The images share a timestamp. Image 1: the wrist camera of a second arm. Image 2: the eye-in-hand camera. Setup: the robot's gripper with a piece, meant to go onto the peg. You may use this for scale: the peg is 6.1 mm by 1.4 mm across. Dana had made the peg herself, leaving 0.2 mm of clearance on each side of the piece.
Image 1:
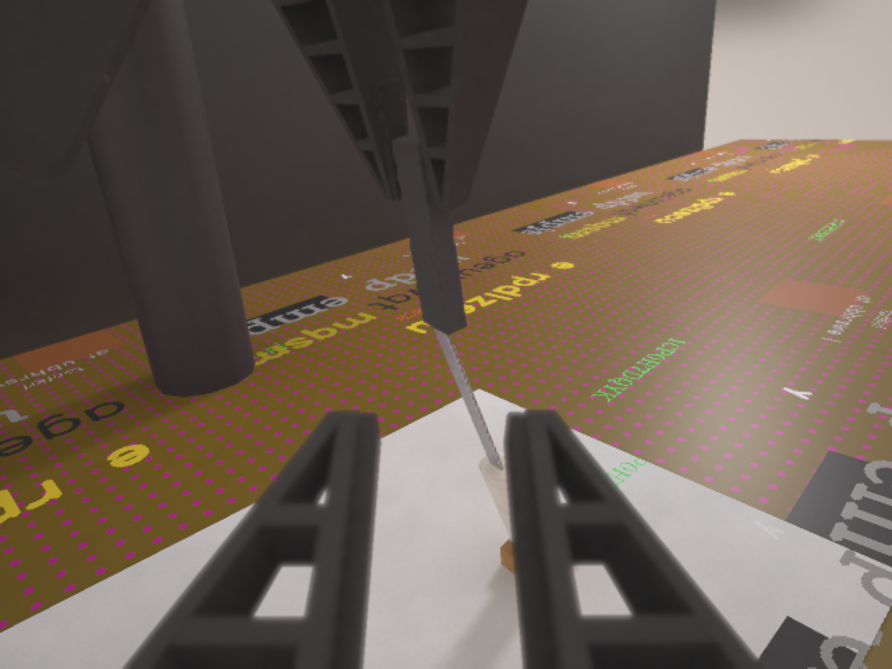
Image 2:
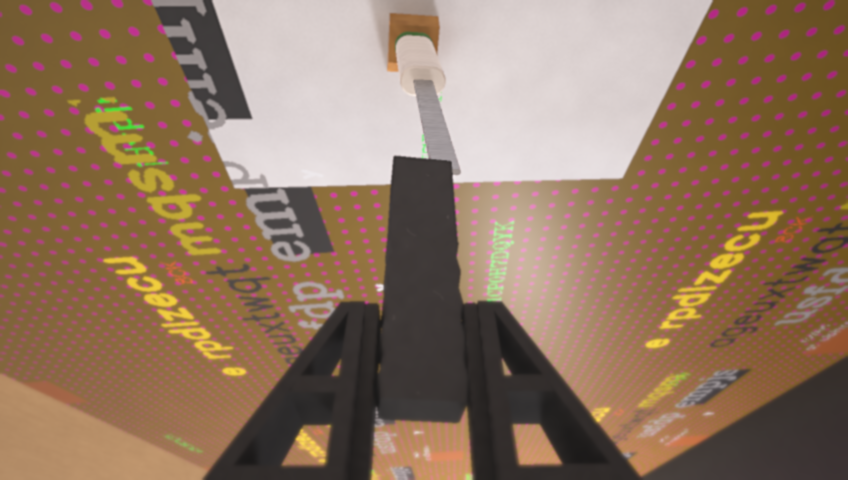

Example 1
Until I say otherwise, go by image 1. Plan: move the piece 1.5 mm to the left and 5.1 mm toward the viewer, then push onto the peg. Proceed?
No. That move goes the wrong way. Swing the piece's back end 11° to the left and 2° toward the viewer, pivoting on its leading end. Twist it 2° anticlockwise, as seen from its back end. Move the piece 1.5 mm to the left and 5.1 mm away from the viewer. Then push it straight on.

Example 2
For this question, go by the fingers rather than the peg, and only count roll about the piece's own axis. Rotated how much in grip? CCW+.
-7°

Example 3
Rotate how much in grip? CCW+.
+7°
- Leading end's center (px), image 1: (445, 324)
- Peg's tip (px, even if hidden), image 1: (437, 322)
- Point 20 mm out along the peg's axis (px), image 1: (412, 259)
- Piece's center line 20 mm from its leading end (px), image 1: (433, 253)
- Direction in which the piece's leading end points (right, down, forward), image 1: [0.14, 0.86, 0.48]
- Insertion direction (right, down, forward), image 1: [0.32, 0.79, 0.53]
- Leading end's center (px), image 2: (420, 170)
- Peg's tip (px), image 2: (446, 171)
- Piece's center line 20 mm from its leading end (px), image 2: (421, 246)
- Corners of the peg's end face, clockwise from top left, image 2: (431, 168), (461, 169), (460, 175), (430, 174)
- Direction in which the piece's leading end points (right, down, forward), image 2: [0.00, -0.72, 0.70]
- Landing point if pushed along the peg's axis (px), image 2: (420, 166)
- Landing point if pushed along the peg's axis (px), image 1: (447, 329)

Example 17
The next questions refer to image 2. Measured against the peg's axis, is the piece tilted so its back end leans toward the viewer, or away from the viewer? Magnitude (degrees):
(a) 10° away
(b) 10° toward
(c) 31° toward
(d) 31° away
a

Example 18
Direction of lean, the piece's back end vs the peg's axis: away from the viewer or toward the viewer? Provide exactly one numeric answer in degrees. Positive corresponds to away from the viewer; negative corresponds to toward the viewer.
10
